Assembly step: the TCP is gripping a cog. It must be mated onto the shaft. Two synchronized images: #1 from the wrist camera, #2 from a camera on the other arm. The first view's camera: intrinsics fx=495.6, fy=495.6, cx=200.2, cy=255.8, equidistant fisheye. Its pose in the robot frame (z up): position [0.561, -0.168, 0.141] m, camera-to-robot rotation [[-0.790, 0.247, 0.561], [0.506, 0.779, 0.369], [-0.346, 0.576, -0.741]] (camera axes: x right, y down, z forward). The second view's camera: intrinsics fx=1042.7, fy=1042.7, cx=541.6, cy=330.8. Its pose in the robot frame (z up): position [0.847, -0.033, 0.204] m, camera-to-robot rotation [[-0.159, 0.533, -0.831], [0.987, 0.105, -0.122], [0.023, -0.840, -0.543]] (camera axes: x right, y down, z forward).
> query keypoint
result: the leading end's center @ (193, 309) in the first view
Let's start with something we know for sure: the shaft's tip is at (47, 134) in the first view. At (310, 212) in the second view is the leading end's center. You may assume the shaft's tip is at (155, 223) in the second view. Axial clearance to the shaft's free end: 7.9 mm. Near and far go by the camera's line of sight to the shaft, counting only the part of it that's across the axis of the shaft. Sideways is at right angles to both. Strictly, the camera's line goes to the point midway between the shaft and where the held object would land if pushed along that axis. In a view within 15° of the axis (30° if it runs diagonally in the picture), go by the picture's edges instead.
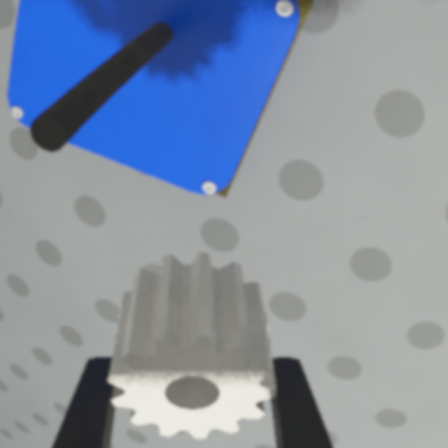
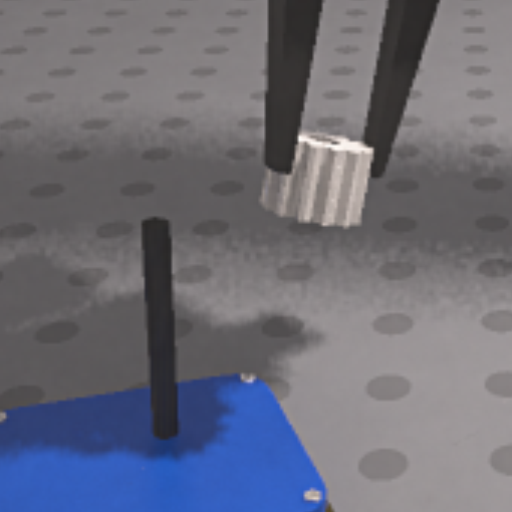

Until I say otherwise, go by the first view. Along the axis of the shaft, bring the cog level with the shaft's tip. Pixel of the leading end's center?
(203, 280)

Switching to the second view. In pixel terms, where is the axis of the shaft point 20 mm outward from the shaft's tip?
(152, 150)

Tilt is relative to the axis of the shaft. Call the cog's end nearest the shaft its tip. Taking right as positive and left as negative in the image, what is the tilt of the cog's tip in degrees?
-9°

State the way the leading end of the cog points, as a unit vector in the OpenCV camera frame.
[-0.23, 0.93, 0.28]

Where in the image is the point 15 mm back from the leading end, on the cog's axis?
(320, 155)

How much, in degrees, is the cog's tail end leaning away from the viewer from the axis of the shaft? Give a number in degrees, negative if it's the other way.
11

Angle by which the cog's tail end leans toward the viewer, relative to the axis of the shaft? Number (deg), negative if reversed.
-11

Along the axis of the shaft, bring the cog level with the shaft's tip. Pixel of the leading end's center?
(310, 239)

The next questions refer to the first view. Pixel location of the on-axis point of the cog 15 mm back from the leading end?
(192, 373)

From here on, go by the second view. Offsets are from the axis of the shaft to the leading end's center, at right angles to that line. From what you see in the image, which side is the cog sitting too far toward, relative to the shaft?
The right
